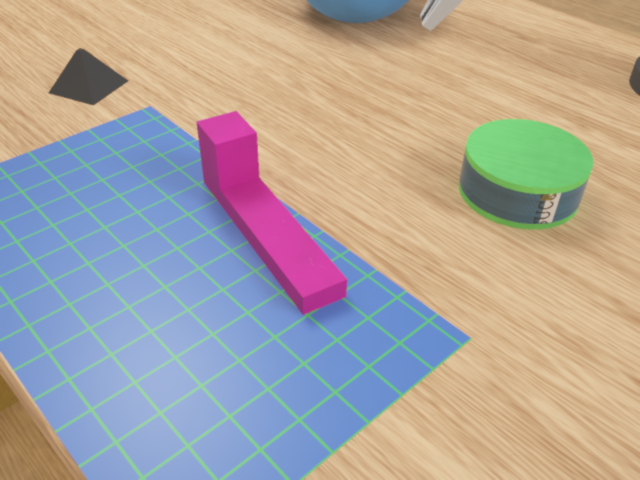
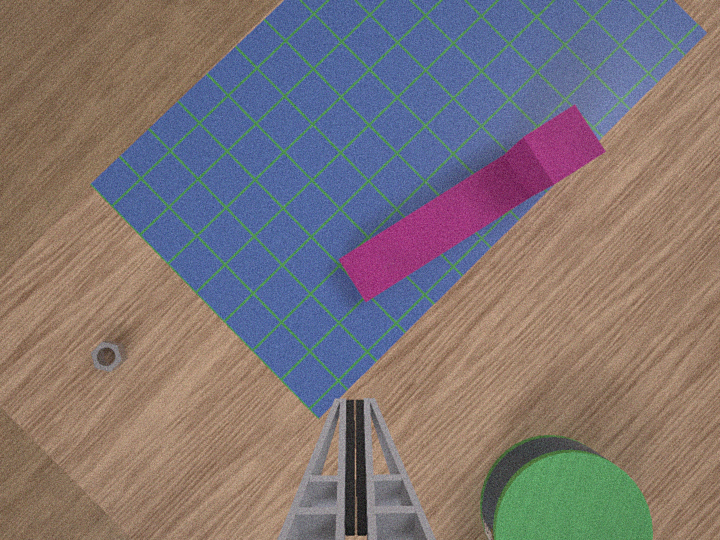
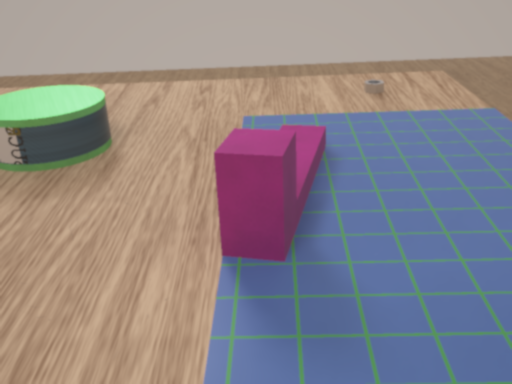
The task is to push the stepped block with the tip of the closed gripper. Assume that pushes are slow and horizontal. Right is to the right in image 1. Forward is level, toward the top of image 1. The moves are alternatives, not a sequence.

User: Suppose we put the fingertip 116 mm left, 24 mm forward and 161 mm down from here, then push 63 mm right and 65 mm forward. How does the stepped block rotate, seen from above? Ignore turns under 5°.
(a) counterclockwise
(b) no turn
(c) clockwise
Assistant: a

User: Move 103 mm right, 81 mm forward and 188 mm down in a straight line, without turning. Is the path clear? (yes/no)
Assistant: no

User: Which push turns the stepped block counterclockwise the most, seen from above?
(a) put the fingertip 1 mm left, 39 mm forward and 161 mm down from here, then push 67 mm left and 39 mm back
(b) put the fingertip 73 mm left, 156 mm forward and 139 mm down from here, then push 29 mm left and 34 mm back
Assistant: (b)

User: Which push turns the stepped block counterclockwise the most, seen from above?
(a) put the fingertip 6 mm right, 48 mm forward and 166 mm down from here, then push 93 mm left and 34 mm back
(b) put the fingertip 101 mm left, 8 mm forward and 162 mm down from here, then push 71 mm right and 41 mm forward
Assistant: (b)

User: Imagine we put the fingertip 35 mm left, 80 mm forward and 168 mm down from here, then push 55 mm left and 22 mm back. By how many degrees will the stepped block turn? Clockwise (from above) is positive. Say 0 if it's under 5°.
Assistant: 28
